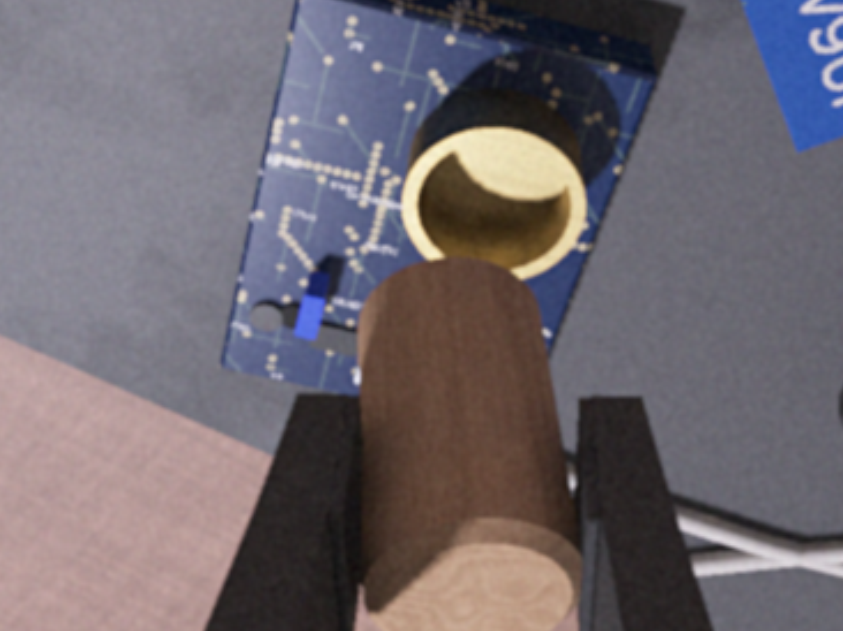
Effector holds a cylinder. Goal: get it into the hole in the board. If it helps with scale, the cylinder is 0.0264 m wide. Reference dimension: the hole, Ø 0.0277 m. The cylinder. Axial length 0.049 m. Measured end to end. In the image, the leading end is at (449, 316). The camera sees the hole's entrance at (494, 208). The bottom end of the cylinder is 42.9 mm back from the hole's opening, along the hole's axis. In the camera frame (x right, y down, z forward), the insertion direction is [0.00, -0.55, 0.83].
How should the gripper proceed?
Tilt the cylinder's rear end 6 degrees left and 5 degrees closer to the camera, pivoting on its leading end. Move the cylinder 0.0064 m right and 0.0088 m farther from the camera. Then slide it straight in.
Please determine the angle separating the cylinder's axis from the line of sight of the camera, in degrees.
43 degrees
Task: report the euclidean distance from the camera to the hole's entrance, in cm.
22.6 cm
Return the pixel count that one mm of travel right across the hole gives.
5.6
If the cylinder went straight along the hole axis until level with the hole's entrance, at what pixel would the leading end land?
(459, 164)
